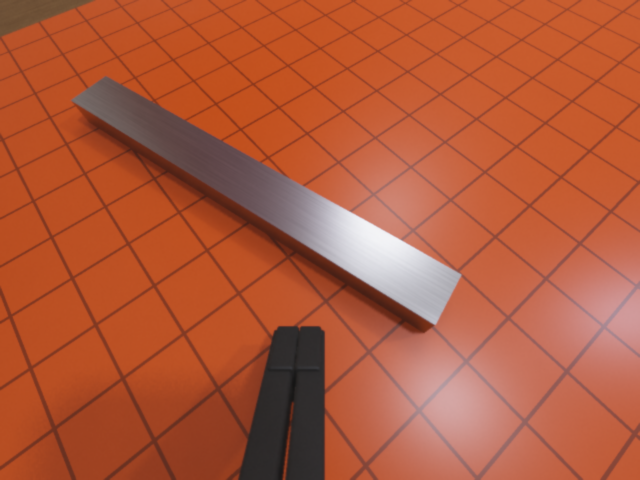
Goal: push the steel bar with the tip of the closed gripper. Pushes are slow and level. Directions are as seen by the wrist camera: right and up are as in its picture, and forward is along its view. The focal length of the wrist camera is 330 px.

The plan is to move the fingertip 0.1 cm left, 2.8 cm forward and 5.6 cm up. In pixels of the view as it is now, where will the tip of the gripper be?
(302, 205)

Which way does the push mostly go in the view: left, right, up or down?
up

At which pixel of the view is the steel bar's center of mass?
(239, 183)

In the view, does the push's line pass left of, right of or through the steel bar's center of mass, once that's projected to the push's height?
Right of it

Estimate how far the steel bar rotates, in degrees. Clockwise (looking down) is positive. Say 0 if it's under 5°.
-13

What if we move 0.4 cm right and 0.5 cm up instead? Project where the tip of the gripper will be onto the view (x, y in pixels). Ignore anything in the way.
(309, 327)

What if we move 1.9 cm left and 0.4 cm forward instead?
(253, 338)
